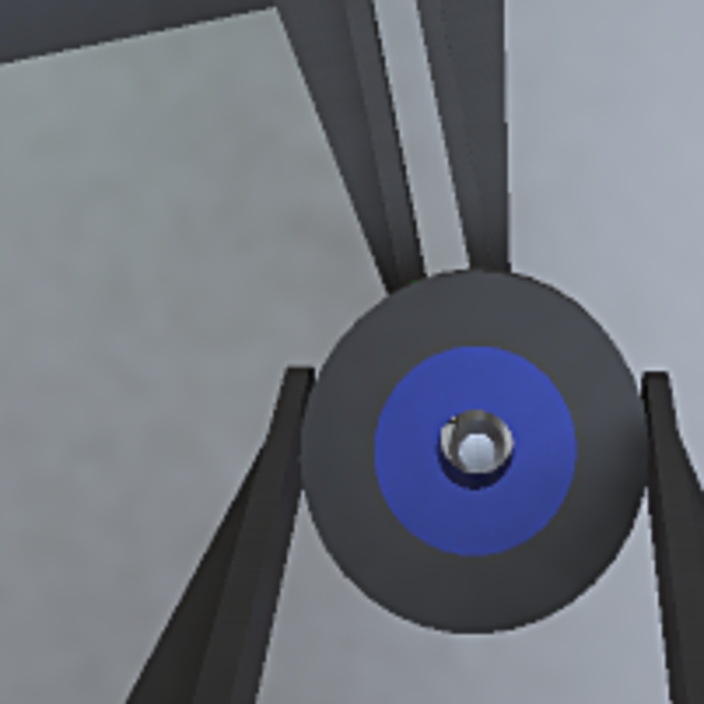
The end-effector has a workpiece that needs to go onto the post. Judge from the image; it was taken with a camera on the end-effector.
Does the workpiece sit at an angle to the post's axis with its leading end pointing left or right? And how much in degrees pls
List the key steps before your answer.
Leading end at (477, 435)
10 mm back along its center line: (475, 450)
If it were straight, that would be at (475, 449)
The difference has a component of 0.5 px left
At about 7.95 px/mm, that's 0.5 / 7.95 = 0.1 mm
Its tail end leans asin(0.1 / 10) = 1° that way, so its leading end points right
Answer: 1° right
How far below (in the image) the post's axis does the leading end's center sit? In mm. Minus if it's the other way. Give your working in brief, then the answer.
Leading end at (477, 435), post at (477, 451)
Gap along the axis ≈ 1.3 mm
Pushed straight on, it lands at (477, 433)
Its miss has a component of 18.0 px up in the image
Scale that way ≈ 7.73 px/mm
Offset = 18.0 / 7.73 = 2.3 mm
Answer: -2.3
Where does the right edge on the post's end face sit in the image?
(494, 451)
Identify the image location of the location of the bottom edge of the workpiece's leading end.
(476, 609)
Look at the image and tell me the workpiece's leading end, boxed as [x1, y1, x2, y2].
[313, 268, 641, 608]
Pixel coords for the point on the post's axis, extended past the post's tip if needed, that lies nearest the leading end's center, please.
(476, 453)
